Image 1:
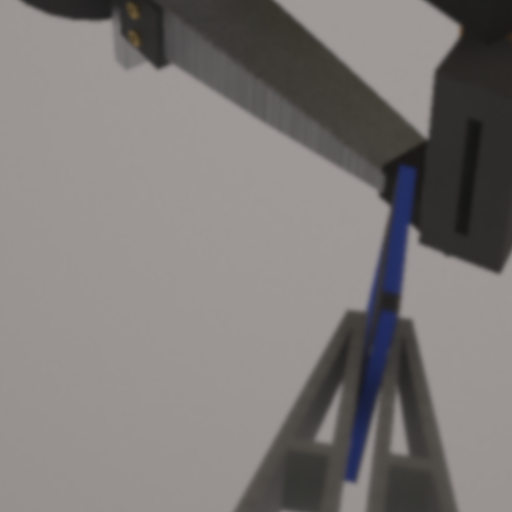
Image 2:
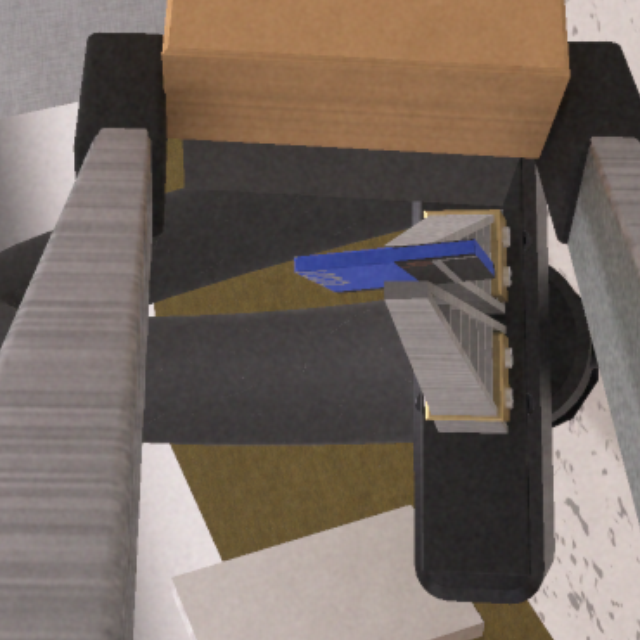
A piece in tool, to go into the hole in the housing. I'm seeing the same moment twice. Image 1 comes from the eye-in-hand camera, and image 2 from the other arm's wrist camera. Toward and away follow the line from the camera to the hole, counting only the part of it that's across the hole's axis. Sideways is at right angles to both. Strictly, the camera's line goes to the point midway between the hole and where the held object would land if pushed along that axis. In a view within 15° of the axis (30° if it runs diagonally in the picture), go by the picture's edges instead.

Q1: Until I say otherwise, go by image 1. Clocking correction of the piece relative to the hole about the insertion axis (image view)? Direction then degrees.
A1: CCW 5.1 deg
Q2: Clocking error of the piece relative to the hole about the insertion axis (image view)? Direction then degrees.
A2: CW 5.1 deg
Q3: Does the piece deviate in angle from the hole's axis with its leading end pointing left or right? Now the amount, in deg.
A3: left, 13.7 degrees
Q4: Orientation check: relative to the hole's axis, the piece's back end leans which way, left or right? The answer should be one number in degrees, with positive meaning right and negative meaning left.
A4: 13.7
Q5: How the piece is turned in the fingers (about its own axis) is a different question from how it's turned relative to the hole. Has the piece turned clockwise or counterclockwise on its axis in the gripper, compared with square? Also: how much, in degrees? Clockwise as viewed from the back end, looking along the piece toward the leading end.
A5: clockwise, 5.1 degrees
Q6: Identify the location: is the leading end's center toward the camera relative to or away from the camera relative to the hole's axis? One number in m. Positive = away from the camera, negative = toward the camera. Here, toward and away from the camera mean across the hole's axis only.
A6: -0.0058
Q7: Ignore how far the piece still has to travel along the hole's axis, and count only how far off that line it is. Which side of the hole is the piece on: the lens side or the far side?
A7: the lens side
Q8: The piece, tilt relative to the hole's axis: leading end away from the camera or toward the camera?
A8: away
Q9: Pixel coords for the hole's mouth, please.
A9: x=467, y=179
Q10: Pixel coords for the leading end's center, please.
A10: x=389, y=242
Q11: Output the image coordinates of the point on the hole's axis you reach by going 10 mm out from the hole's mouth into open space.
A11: x=443, y=219
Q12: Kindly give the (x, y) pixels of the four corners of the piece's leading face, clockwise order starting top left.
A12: x=400, y=164, x=415, y=168, x=379, y=315, x=365, y=311
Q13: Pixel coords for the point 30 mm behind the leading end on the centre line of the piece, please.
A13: x=369, y=387
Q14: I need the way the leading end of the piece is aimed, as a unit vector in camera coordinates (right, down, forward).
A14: [0.09, -0.35, 0.93]
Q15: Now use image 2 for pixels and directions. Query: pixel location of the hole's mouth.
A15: x=344, y=143
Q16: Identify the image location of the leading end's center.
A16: x=383, y=255
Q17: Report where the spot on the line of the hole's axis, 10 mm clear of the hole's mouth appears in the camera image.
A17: x=338, y=184
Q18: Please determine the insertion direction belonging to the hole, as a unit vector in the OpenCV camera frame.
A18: [0.00, -0.50, -0.86]
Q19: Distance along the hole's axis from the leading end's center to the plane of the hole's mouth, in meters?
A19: 0.0241 m
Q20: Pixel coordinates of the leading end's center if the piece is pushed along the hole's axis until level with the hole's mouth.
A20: x=403, y=166
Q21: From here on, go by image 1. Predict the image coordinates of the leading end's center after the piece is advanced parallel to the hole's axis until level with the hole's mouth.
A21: x=456, y=140
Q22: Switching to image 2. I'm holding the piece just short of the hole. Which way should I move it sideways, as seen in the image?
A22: Left.
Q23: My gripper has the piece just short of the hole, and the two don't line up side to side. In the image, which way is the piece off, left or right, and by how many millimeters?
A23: Right, 7.3 mm
